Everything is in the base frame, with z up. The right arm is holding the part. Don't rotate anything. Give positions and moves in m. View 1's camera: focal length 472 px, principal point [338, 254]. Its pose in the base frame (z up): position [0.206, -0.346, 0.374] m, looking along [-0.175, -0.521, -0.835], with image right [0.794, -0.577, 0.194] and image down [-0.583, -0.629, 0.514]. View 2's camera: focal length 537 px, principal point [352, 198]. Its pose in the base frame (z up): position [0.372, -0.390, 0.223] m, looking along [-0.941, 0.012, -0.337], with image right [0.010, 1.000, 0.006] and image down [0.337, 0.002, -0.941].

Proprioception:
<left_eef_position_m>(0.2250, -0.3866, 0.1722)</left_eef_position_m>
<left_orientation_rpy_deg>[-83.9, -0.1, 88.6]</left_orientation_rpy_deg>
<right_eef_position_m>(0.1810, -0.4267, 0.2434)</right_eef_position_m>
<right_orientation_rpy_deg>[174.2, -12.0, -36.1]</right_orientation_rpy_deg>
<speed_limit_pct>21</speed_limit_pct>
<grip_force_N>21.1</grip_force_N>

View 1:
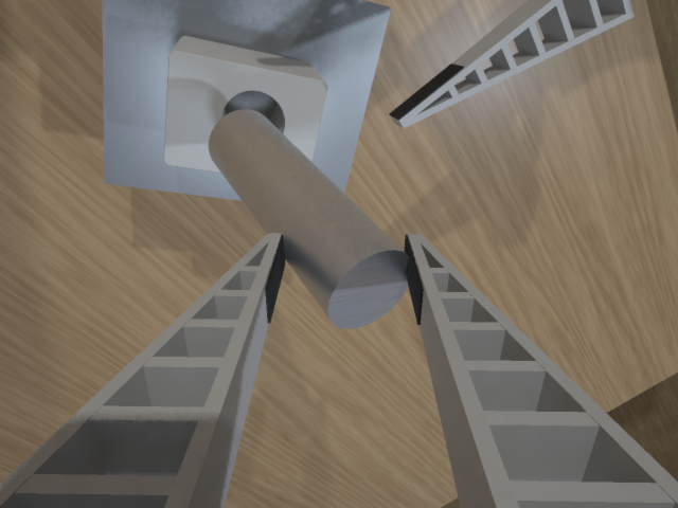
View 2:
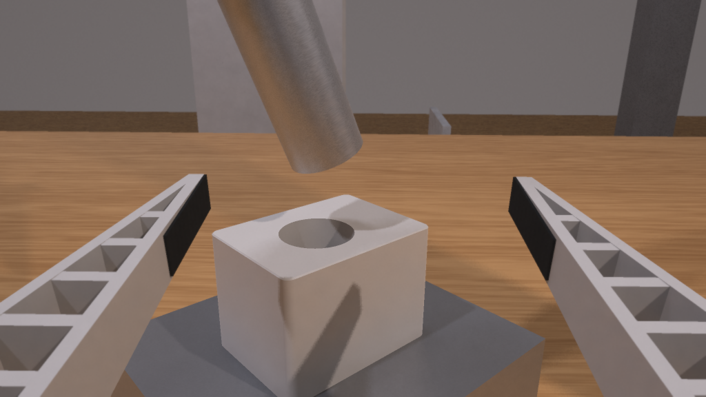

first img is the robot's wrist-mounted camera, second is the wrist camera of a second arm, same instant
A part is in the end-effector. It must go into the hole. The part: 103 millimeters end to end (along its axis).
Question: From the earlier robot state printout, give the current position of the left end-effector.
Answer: (0.2250, -0.3866, 0.1722)
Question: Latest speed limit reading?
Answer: 21%
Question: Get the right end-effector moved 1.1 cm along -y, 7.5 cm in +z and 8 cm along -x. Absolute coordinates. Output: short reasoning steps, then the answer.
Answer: Now at (0.1810, -0.4267, 0.2434)
Move by (-0.0800, -0.0110, 0.0750)
x: 0.1810 - 0.0800 = 0.1010
y: -0.4267 - 0.0110 = -0.4377
z: 0.2434 + 0.0750 = 0.3184
Answer: (0.1010, -0.4377, 0.3184)
